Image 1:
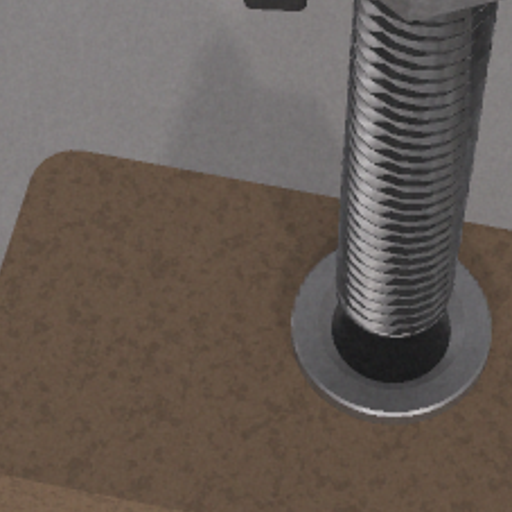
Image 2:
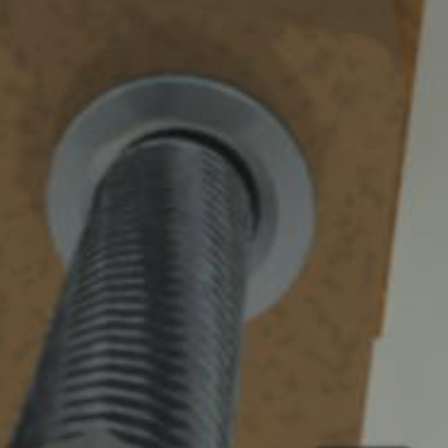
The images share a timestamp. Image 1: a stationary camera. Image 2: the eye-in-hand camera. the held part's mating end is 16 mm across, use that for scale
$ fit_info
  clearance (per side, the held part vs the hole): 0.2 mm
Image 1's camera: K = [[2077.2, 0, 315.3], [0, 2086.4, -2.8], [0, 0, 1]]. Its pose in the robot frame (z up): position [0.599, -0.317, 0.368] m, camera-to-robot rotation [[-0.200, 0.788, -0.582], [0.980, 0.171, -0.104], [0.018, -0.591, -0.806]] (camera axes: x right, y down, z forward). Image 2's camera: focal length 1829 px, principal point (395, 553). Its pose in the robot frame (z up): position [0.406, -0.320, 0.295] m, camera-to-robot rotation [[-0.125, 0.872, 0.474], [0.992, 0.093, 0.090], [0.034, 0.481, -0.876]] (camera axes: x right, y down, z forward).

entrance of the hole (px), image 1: (391, 321)
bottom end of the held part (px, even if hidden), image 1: (393, 287)
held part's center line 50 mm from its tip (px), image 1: (417, 78)
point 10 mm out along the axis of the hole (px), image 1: (395, 286)
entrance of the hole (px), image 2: (179, 212)
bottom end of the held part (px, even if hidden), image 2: (172, 214)
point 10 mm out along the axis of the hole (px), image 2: (172, 245)
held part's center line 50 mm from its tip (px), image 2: (127, 428)
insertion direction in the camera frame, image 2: [-0.03, -0.48, 0.88]
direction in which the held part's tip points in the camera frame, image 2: [-0.04, -0.48, 0.88]
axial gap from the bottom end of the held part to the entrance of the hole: 6.3 mm
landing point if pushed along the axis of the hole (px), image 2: (177, 194)
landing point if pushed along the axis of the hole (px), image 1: (391, 309)
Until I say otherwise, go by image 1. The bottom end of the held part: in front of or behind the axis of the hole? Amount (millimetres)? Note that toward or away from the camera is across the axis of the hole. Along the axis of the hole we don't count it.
behind, 1.9 mm
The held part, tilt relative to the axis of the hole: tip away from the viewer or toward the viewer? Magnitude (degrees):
0 deg
